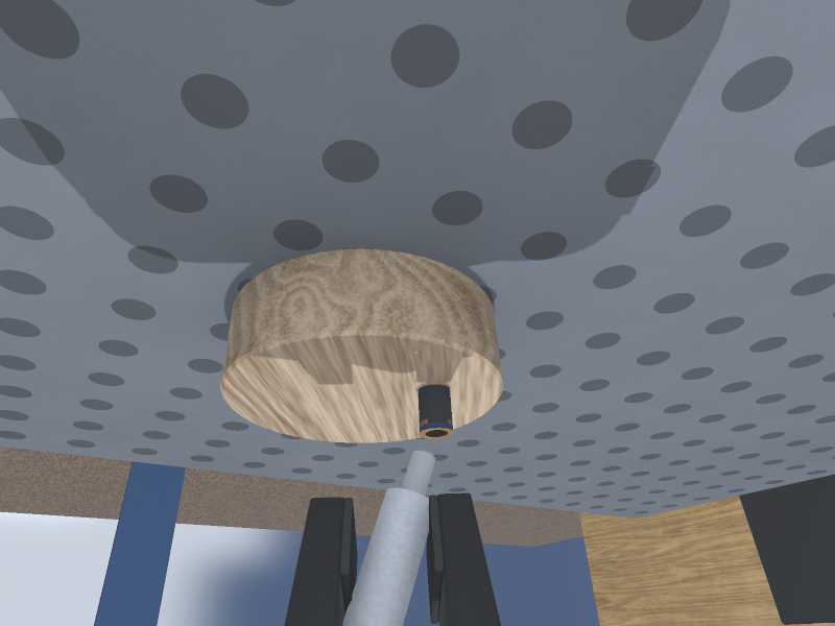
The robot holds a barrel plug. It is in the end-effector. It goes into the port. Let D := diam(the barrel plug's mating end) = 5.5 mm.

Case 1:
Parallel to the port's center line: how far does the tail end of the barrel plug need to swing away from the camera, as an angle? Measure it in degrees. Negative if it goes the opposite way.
5
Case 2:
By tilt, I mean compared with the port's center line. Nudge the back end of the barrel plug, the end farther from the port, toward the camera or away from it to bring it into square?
Away from it
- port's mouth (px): (436, 433)
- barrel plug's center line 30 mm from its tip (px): (383, 590)
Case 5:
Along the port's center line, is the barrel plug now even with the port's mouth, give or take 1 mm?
no
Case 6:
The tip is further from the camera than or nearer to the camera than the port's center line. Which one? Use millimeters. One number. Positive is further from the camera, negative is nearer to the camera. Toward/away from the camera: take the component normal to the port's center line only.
-13.2
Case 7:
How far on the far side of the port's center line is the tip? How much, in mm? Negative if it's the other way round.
-13.2
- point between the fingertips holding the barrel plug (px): (391, 525)
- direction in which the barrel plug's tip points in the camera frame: [0.29, -0.78, 0.56]
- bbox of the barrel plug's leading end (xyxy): [417, 448, 432, 456]
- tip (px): (425, 452)
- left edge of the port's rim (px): (425, 434)
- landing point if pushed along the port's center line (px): (423, 416)
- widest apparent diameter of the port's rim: 22 px
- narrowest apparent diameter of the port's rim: 7 px
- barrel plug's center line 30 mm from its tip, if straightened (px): (431, 598)
